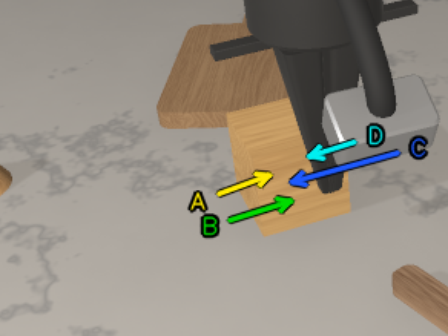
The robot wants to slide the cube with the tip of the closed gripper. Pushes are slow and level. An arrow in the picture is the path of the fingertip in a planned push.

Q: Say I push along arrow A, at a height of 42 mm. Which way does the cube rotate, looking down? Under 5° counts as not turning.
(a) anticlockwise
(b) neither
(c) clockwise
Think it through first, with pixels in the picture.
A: The push goes from [219, 193] to [269, 175].
In the picture, it goes mostly right.
The center of mass is at [288, 162]. Projected to the push's height, it's at [286, 146].
The push's line passes below the center of mass.
Pushing right, below the center of mass, turns it counterclockwise.
Answer: a
